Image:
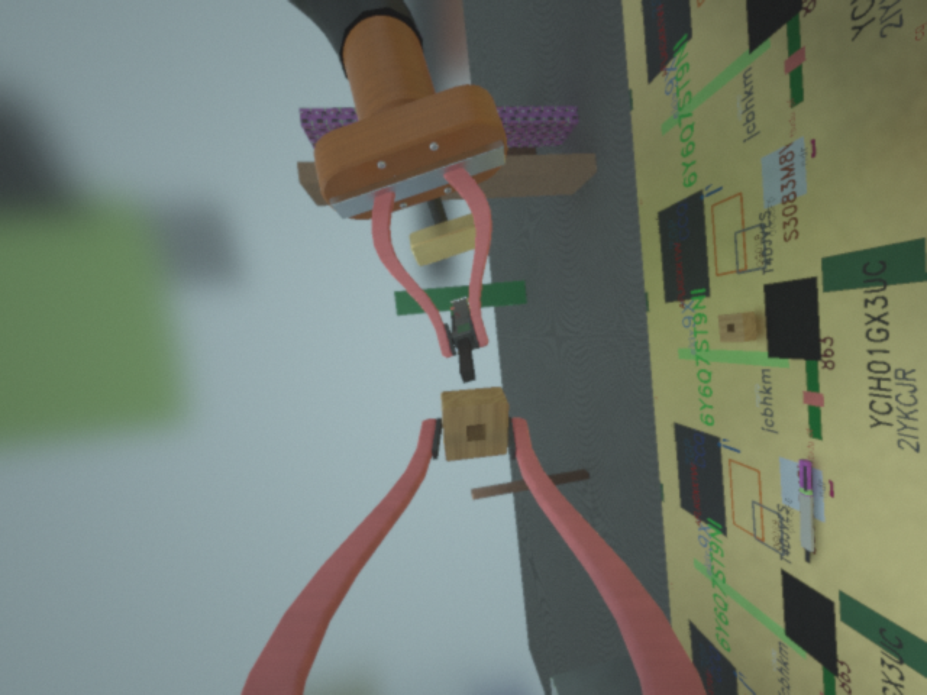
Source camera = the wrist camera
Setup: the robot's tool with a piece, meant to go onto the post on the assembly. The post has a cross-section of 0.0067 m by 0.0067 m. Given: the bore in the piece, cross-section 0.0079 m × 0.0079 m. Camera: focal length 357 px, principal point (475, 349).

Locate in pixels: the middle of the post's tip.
(467, 376)
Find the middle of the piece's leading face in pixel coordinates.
(471, 414)
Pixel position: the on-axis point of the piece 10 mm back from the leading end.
(475, 428)
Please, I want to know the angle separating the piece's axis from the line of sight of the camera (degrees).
35°
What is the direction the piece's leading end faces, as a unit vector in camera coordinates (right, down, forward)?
[-0.16, -0.40, 0.90]
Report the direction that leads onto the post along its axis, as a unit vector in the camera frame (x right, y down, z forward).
[-0.07, -0.43, 0.90]
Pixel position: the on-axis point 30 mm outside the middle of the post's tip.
(471, 411)
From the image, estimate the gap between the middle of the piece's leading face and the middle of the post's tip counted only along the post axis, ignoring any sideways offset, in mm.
28 mm
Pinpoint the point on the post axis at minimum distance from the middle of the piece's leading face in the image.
(471, 408)
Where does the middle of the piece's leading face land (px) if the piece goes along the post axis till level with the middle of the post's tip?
(468, 381)
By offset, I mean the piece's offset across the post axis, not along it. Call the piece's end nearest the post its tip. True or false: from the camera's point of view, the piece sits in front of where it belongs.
False
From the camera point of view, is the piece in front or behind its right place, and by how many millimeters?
Behind, 3 mm
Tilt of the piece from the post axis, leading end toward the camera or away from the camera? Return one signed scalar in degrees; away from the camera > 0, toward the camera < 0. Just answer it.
1
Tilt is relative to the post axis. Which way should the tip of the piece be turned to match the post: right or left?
Right
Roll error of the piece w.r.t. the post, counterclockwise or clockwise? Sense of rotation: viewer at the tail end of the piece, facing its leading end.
Clockwise
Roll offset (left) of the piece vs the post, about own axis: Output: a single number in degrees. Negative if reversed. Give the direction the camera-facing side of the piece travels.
-16
